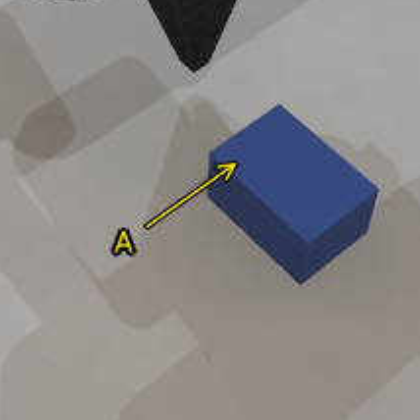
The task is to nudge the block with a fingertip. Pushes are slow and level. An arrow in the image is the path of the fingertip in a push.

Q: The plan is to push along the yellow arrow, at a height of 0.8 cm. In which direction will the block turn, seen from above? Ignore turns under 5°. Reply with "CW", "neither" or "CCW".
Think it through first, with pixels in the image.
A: The push goes from [146, 226] to [234, 164].
In the image, it goes mostly right.
The center of mass is at [289, 193].
The push's line passes above the center of mass.
Pushing right, above the center of mass, turns it clockwise.
Answer: CW
